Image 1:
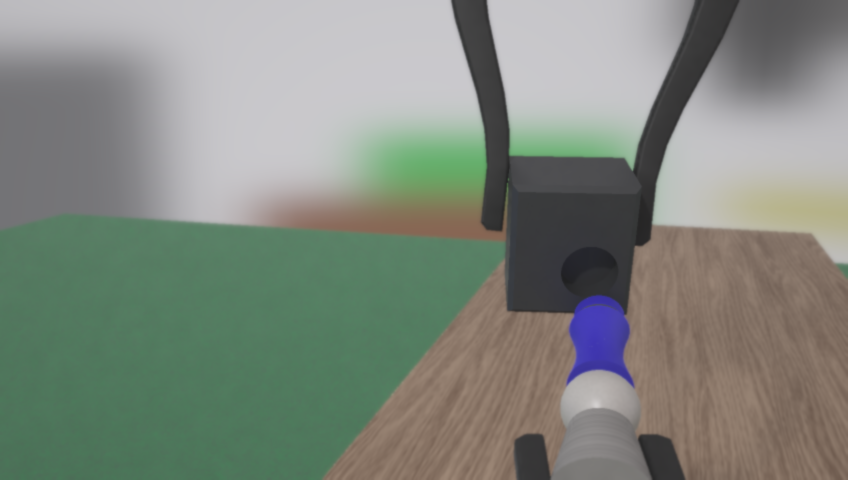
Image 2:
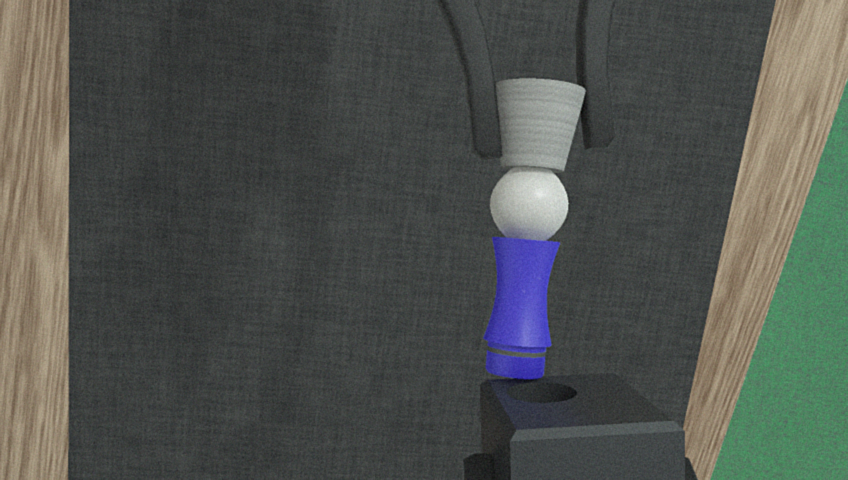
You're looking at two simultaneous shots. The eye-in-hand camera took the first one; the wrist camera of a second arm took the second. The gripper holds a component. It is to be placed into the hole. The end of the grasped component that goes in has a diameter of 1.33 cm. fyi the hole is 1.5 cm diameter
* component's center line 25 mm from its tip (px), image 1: [599, 372]
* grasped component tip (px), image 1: [599, 315]
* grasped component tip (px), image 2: [514, 373]
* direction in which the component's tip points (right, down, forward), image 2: [-0.09, 1.00, 0.00]

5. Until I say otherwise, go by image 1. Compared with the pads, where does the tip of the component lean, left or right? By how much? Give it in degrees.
10° right
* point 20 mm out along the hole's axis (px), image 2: [539, 299]

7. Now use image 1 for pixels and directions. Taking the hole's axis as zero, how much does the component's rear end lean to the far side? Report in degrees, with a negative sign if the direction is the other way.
2
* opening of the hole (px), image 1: [589, 272]
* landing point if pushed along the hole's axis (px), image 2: [514, 377]
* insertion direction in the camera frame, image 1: [0.07, -0.39, 0.92]
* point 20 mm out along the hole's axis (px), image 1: [600, 308]
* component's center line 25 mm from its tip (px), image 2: [523, 264]

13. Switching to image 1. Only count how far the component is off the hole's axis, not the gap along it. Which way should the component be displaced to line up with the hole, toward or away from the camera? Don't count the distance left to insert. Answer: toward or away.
toward

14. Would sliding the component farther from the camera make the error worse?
Yes

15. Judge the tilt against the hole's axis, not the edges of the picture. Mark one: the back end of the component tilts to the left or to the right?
left

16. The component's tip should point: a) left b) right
a
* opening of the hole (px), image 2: [541, 392]
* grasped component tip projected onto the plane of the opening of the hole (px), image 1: [598, 313]
